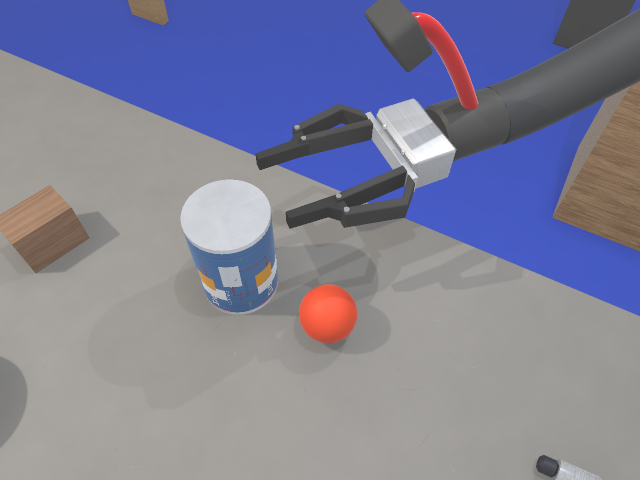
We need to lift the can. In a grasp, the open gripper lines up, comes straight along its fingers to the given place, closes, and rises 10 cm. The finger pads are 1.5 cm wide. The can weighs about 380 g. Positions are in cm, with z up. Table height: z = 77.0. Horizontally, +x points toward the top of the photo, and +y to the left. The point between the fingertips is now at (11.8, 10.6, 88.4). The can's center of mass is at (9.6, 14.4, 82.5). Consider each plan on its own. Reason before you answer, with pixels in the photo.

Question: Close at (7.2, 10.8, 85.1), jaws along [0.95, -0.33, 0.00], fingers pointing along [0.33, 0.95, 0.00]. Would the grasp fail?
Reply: Open fingertips: (255, 286) and (283, 228)
Their height above the table: 8.1 cm
Way in: clear.
Between the pads: nothing. They close 0.4 cm short of it.
Answer: Yes

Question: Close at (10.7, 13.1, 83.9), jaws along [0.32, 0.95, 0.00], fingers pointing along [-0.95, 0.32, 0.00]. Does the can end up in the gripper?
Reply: Open fingertips: (216, 222) and (279, 240)
Their height above the table: 6.9 cm
Way in: a finger hits the can at (223, 215).
Answer: No
